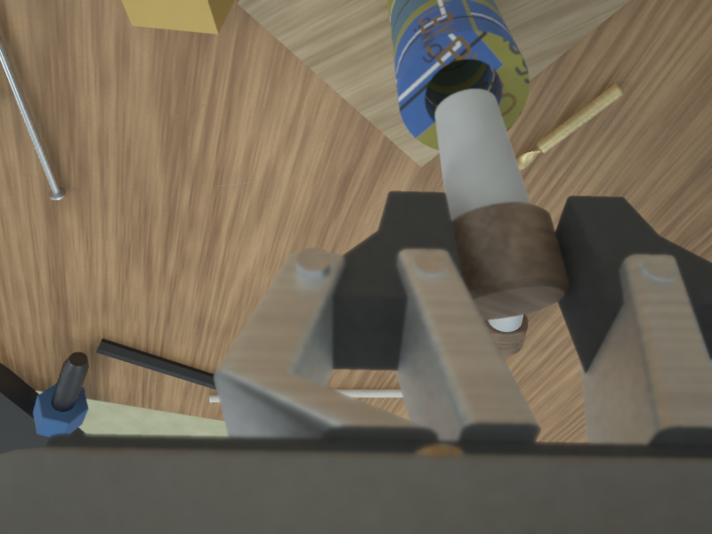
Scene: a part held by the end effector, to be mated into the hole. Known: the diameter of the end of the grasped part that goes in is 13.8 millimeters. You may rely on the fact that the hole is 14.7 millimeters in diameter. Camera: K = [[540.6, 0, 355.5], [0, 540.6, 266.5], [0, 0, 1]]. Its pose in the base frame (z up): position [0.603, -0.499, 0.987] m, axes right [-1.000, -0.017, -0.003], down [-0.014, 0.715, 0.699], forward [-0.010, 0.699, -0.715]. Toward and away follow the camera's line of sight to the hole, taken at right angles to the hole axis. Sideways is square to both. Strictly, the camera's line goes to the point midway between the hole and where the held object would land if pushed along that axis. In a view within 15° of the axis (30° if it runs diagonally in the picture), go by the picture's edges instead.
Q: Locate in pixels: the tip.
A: (465, 109)
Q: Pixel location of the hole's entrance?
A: (463, 96)
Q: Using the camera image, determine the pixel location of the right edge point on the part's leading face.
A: (496, 100)
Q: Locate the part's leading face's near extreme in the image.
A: (459, 91)
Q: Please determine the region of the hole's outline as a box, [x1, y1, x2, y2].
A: [424, 59, 502, 130]
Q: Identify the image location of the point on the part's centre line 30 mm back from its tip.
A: (498, 256)
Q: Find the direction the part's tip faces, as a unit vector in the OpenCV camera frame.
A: [-0.11, -0.93, 0.36]
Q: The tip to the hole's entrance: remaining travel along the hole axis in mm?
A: 4 mm
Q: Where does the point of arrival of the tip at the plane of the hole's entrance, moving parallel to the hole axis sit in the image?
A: (462, 100)
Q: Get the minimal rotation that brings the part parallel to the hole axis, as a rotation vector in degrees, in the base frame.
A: [24, 7, 0]
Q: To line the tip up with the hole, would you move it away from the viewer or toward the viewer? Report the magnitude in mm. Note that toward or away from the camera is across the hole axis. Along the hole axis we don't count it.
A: Toward, 1 mm
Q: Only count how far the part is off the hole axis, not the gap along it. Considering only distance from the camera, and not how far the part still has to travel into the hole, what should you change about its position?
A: Move it closer to the camera
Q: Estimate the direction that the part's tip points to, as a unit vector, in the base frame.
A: [0.12, -0.41, -0.90]
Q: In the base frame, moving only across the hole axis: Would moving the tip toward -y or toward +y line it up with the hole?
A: -y
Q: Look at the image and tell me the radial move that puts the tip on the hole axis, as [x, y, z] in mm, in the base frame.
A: [0.0, -0.7, 0.0]
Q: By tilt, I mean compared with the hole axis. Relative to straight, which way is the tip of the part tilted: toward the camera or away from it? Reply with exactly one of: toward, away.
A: toward
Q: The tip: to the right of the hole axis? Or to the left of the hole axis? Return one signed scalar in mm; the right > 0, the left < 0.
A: 0
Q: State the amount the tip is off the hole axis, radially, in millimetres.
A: 1 mm
